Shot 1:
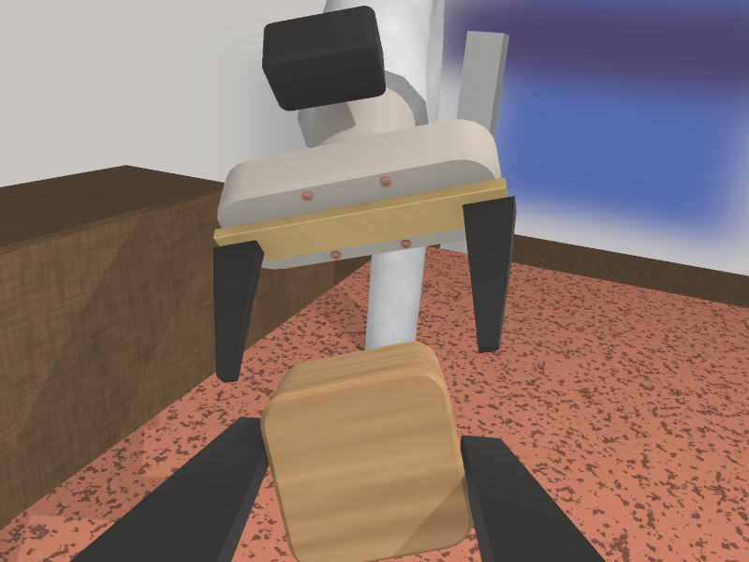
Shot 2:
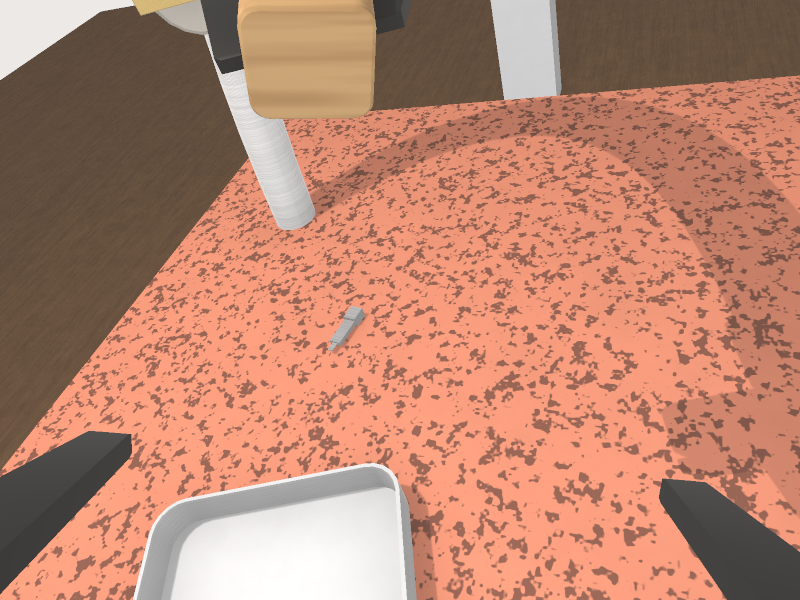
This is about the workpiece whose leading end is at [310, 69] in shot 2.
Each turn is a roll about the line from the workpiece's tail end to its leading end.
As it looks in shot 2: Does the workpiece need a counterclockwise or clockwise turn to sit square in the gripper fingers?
Counterclockwise

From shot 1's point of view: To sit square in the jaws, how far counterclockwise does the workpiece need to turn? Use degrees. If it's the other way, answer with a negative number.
-16.1
